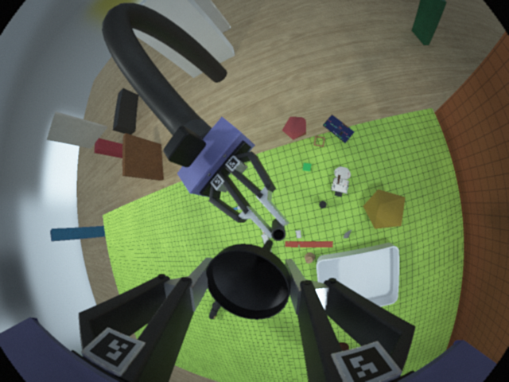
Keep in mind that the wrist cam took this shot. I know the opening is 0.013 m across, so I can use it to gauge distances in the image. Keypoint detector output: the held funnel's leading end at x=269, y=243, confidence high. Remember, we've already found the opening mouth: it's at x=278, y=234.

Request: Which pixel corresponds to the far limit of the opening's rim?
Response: x=278, y=240

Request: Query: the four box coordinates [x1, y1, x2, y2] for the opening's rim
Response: [272, 229, 284, 240]

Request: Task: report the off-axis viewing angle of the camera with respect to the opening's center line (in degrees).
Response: 21

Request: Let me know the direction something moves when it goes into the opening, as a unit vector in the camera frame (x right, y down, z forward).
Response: [0.10, -0.14, 0.99]

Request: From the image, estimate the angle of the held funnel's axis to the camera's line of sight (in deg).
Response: 25

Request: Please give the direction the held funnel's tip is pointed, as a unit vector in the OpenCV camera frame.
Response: [0.27, -0.12, 0.96]

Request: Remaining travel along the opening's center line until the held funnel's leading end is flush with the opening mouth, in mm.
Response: Hard to tell from this far: roughly 2 to 24 mm. A closer look would help.

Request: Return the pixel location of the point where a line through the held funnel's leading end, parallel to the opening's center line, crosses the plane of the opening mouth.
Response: x=269, y=237

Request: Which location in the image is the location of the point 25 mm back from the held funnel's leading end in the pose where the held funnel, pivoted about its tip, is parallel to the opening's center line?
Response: x=268, y=254

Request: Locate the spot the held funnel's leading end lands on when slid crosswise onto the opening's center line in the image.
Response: x=278, y=240

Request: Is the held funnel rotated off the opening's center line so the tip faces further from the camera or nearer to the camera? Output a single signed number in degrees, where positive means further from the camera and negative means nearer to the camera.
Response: +1

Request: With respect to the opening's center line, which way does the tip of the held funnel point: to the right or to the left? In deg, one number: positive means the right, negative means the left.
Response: +10

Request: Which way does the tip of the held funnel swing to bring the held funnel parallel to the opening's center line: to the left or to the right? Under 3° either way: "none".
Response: Left

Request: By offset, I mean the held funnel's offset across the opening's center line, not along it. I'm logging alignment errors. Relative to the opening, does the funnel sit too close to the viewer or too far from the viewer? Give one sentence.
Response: It sits too far from the viewer.

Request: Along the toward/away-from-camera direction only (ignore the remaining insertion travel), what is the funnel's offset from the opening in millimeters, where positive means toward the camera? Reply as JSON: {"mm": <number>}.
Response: {"mm": -3}
